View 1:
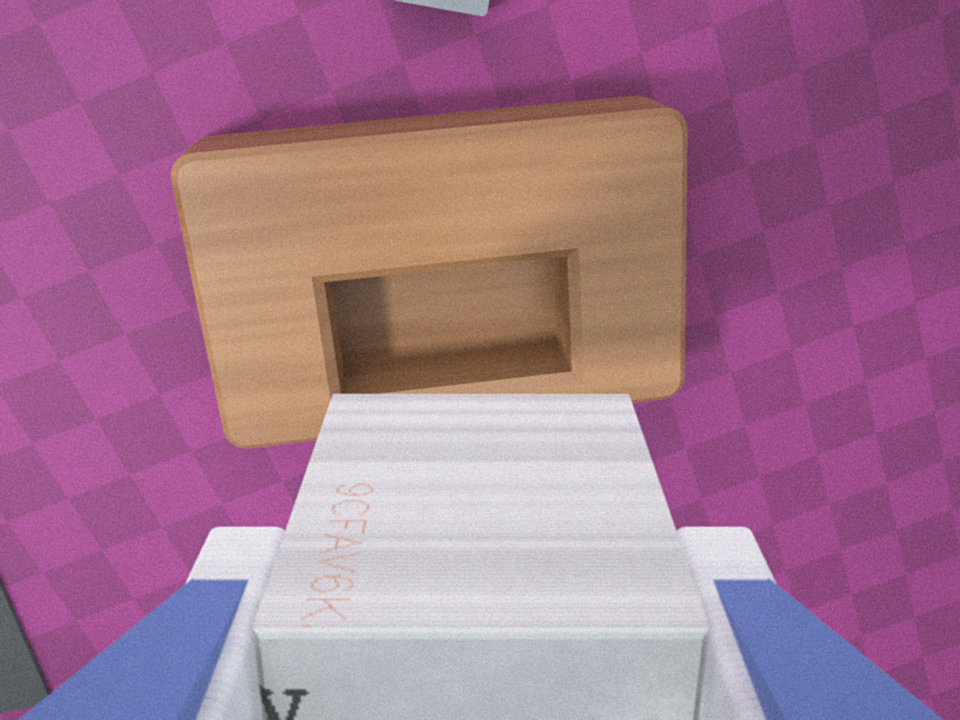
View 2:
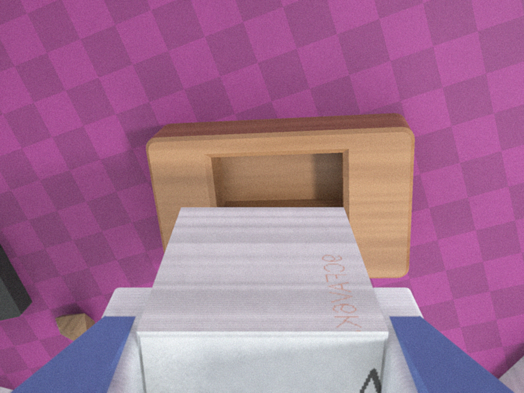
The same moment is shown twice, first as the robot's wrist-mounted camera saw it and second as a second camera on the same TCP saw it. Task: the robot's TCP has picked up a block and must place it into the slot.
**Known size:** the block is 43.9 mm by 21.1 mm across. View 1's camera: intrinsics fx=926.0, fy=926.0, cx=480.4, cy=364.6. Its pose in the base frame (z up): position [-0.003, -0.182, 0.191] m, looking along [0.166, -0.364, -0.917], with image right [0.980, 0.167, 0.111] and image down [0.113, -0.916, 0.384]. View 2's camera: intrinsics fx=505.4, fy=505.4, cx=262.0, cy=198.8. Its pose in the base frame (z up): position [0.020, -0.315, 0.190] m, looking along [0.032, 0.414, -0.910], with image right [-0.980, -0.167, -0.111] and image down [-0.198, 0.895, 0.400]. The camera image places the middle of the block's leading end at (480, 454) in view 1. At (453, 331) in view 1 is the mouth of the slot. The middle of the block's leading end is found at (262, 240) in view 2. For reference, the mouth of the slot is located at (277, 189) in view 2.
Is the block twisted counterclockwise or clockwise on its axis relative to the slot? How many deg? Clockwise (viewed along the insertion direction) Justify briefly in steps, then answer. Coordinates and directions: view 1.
Across its leading end, its midline runs from (342, 454) to (618, 454)
Matched to the slot, that would run from (343, 463) to (619, 445)
So it's rolled about 4° clockwise
=> clockwise, 4 degrees

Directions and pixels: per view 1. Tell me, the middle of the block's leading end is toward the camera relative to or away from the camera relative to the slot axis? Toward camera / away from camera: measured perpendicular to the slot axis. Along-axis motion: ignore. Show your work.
View 1: leading end at (480, 454), slot at (453, 331)
View 2: leading end at (262, 240), slot at (277, 189)
Let g be the gap along the axis, d the offset away from view 1's camera, and s the offset to the right in view 1
s ≈ -0.2 mm
In view 1 it looks 19.3 mm out along the axis: 0.36 g + 0.93 d = 19.3
In view 2 it looks 15.0 mm out along the axis: 0.39 g - 0.85 d + 0.35 s = 15.0
Solving: g = 45.5 mm, d = 3.1 mm
=> away

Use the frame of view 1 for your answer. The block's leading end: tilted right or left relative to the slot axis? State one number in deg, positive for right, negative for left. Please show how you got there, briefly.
Leading end at (480, 454)
50 mm back along its center line: (480, 686)
If it were straight, that would be at (534, 681)
The difference has a component of 53.0 px left
At about 9.62 px/mm, that's 53.0 / 9.62 = 5.5 mm
Its tail end leans asin(5.5 / 50) = 6° that way, so its leading end points right
=> 6

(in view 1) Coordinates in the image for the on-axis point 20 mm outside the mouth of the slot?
(462, 371)

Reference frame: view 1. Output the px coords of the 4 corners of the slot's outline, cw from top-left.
(323, 285), (569, 259), (574, 375), (341, 402)

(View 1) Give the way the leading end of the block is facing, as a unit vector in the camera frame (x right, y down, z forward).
[0.00, -0.39, 0.92]

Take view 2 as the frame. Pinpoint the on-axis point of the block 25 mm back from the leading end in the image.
(262, 290)

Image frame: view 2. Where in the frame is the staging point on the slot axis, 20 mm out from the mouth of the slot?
(272, 212)

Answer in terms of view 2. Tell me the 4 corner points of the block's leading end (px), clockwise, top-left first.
(184, 208), (340, 208), (336, 270), (188, 270)

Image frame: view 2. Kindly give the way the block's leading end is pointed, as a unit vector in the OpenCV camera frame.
[0.00, -0.39, 0.92]

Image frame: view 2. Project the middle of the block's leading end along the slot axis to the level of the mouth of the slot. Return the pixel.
(276, 181)

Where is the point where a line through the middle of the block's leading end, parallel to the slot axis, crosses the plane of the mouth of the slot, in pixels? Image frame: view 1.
(455, 346)

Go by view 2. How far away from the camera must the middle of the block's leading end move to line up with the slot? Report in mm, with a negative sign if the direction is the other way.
2.9

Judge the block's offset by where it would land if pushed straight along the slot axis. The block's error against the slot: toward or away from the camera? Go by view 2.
Toward
